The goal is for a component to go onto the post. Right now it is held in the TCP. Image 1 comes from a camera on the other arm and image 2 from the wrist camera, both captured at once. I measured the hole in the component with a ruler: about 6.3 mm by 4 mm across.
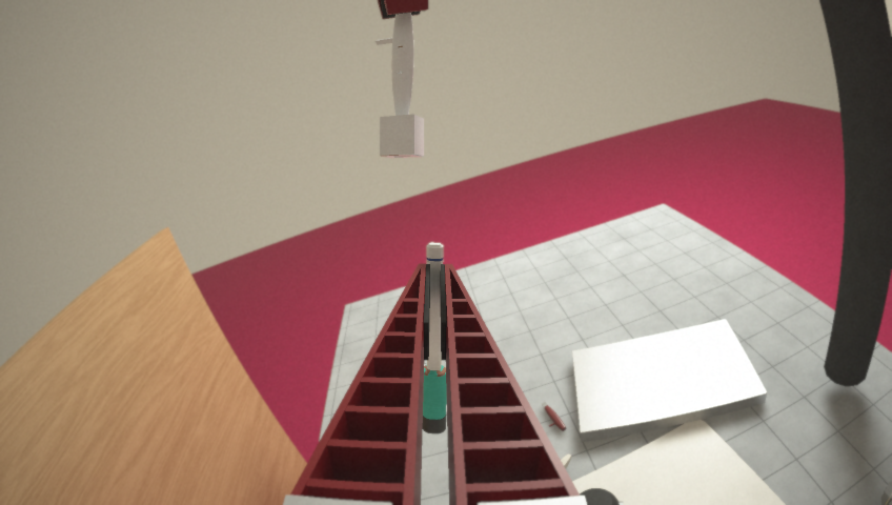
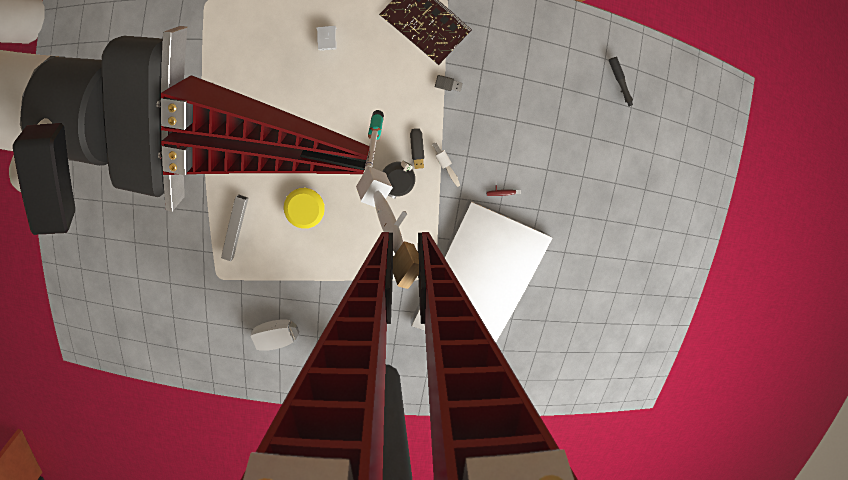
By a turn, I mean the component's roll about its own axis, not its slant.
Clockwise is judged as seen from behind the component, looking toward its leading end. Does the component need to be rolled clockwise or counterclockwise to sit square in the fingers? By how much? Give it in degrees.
32 degrees counterclockwise
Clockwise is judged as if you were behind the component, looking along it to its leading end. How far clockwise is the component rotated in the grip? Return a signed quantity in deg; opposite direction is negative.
+32
